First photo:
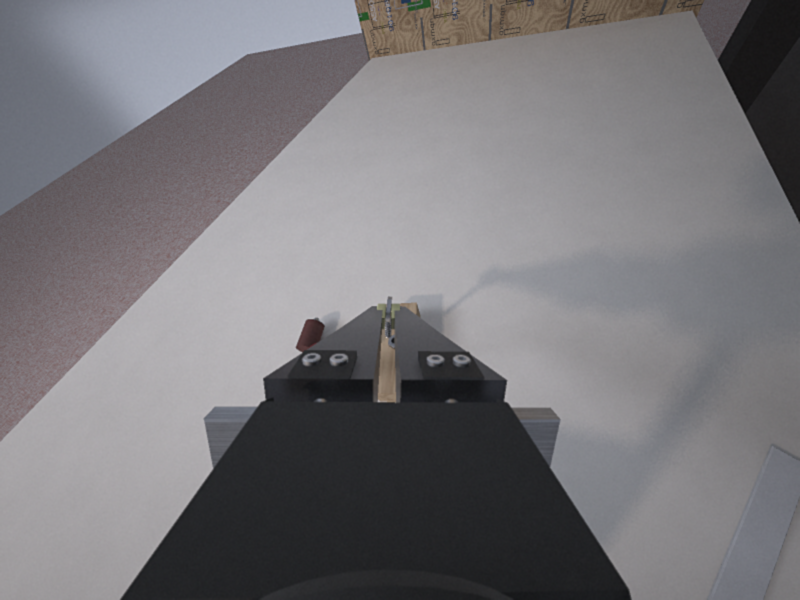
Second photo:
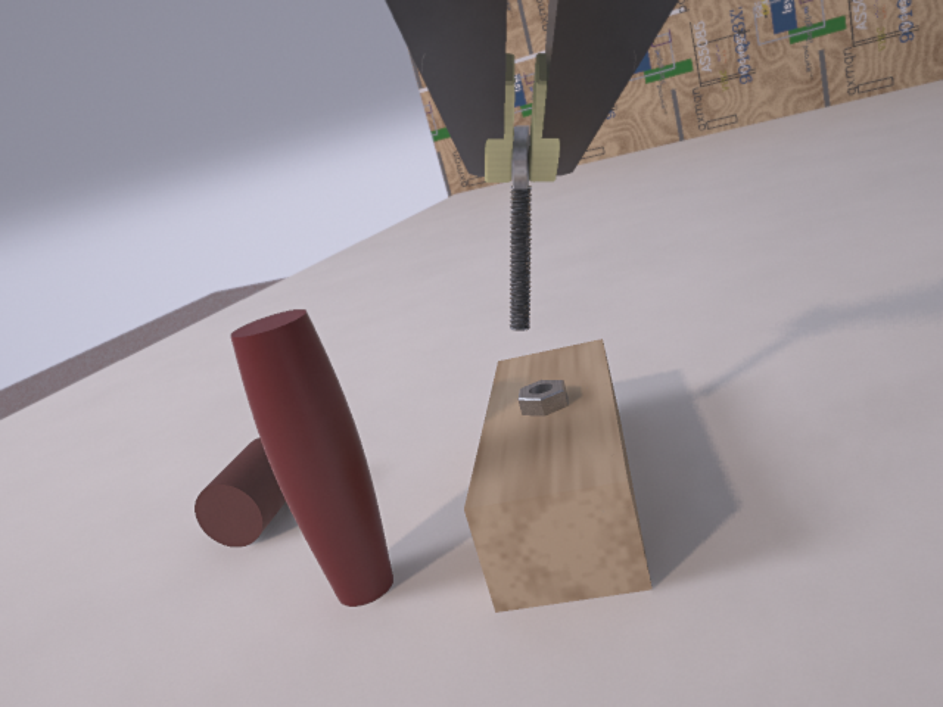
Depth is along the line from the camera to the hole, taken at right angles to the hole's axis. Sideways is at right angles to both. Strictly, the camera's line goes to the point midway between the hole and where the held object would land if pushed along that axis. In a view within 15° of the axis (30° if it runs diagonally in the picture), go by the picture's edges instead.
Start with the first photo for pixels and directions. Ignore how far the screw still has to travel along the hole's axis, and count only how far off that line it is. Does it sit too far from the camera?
No.
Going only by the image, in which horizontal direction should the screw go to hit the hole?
Rightward
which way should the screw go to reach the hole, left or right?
right
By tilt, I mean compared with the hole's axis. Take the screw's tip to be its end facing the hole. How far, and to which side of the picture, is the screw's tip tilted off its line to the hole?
13° to the left
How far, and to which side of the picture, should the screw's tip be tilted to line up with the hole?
13° to the right
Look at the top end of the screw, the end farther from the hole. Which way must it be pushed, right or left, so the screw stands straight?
Left
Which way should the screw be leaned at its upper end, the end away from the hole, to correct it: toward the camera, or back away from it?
Back away from it
